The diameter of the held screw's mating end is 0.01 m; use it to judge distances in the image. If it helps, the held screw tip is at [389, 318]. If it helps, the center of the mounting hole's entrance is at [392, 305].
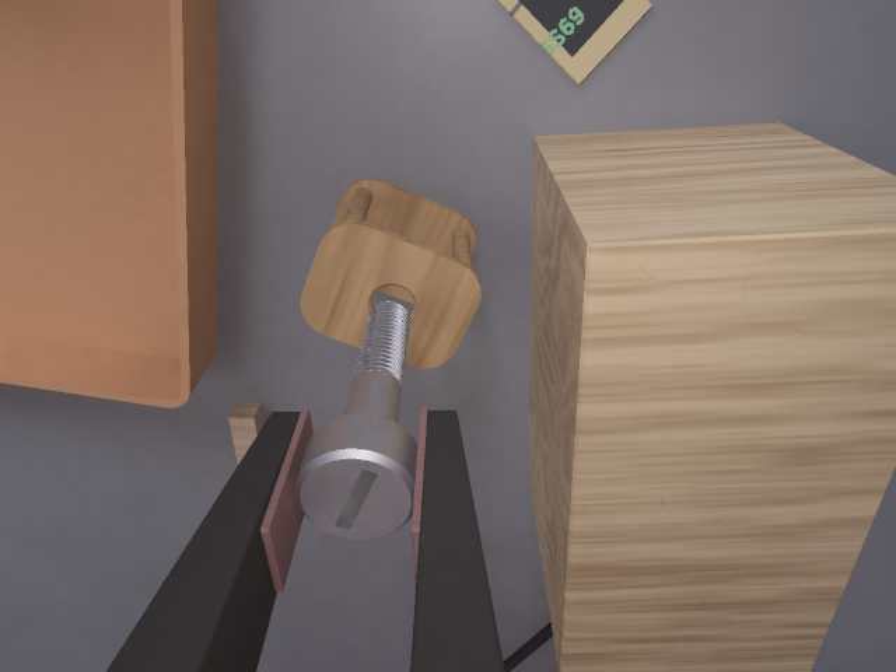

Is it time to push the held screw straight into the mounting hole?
Yes. It's lined up and straight, so push it straight in.

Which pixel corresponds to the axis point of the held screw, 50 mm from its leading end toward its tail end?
[362, 466]

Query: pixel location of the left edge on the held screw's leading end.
[369, 314]

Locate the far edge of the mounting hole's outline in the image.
[389, 324]

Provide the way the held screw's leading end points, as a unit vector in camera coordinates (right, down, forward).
[0.01, -0.51, 0.86]

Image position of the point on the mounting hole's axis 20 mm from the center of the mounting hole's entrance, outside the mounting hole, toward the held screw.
[385, 349]

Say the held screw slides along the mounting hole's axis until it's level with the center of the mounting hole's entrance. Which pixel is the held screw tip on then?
[392, 305]
